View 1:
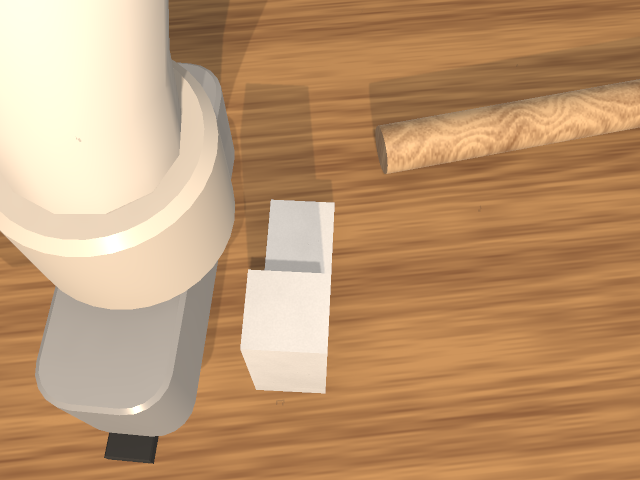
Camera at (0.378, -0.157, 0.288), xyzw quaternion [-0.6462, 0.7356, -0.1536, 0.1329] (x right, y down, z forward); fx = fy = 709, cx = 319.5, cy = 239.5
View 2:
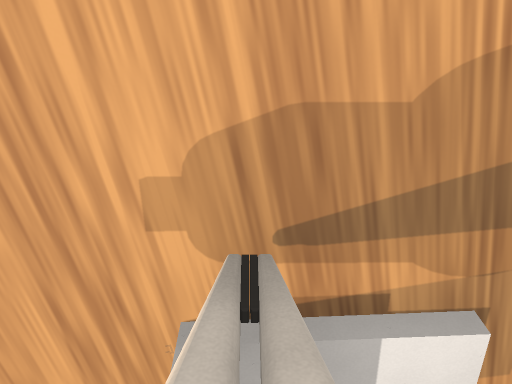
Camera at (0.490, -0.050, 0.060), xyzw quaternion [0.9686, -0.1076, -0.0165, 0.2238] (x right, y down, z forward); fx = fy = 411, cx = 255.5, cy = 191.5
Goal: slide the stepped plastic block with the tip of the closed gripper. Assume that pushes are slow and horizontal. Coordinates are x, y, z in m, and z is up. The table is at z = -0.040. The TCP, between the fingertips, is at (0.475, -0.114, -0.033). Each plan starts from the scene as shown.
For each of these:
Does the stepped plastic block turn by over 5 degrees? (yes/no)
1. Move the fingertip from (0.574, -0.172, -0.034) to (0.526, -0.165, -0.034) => no
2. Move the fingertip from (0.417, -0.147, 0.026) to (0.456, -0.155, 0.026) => no
